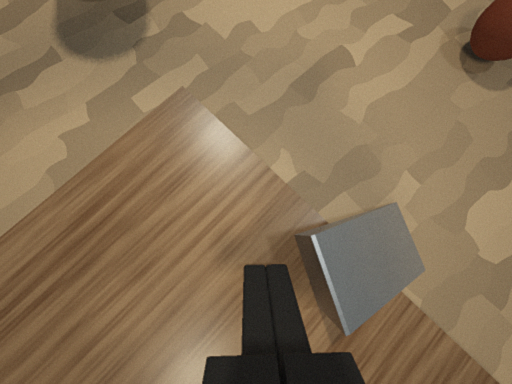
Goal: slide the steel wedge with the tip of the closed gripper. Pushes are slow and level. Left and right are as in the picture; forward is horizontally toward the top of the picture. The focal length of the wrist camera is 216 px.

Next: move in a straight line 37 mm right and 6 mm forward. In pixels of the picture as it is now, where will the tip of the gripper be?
(325, 263)

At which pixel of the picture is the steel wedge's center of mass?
(353, 259)

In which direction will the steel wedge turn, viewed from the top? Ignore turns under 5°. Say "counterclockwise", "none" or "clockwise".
none
